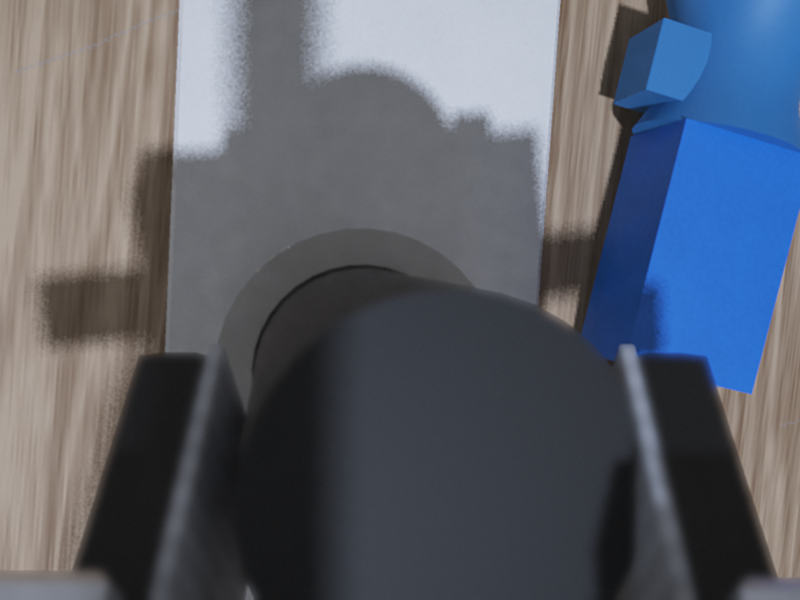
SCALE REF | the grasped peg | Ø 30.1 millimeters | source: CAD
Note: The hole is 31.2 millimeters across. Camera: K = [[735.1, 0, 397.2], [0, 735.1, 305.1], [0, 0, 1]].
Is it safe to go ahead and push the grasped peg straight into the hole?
Yes. It's lined up and straight, so guide it straight in.
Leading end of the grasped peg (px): (363, 375)
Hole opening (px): (361, 372)
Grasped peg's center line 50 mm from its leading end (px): (442, 488)
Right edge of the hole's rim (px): (466, 369)
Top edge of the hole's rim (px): (361, 264)
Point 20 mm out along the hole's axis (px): (381, 399)
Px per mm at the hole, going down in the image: 6.9
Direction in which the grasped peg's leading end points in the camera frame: [-0.16, -0.08, 0.98]
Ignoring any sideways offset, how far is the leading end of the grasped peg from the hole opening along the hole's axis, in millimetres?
Can't tell exactly from nearly end-on: roughly 0 to 7 mm. A look from the side would help.
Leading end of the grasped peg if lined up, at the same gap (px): (363, 375)
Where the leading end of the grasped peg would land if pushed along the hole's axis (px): (361, 372)
